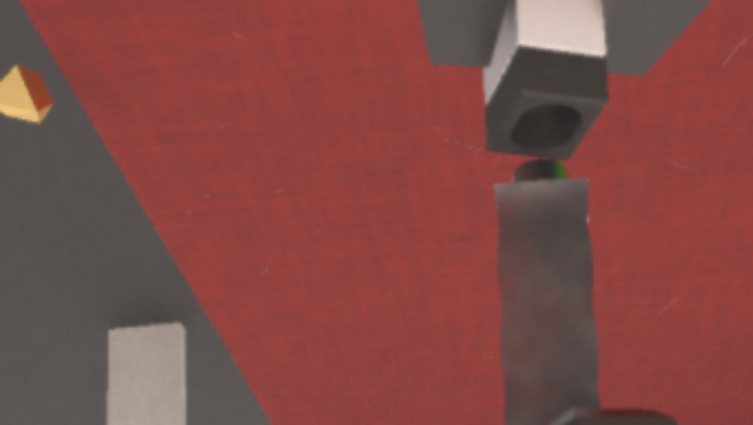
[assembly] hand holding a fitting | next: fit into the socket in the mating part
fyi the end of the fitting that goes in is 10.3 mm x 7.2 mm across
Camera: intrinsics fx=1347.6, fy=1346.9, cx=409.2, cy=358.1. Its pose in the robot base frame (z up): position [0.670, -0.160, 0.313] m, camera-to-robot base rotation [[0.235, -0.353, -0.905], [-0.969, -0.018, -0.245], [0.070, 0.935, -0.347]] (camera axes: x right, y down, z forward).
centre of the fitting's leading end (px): (541, 178)
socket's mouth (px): (546, 129)
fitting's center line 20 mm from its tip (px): (548, 320)
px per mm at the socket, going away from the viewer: 4.2
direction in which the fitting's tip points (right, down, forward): [-0.01, -0.93, 0.38]
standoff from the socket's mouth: 3.9 mm
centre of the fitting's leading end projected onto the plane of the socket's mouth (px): (539, 151)

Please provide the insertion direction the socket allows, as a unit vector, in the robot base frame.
[-0.01, -0.07, -1.00]

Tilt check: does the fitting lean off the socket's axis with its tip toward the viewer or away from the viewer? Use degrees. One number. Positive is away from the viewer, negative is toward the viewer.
0

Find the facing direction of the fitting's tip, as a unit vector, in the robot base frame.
[-0.01, -0.07, -1.00]

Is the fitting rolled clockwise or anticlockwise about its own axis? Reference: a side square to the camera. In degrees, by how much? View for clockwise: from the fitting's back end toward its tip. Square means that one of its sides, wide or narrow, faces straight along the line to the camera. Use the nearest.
0°

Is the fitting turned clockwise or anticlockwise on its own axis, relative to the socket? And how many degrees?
20° anticlockwise

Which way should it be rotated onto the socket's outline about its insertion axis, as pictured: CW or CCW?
CW

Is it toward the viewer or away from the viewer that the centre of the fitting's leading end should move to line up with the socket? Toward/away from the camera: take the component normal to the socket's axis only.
toward

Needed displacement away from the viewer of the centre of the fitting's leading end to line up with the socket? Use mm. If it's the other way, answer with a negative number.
-5.4

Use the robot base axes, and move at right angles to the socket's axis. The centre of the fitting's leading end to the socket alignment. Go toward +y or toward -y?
+y
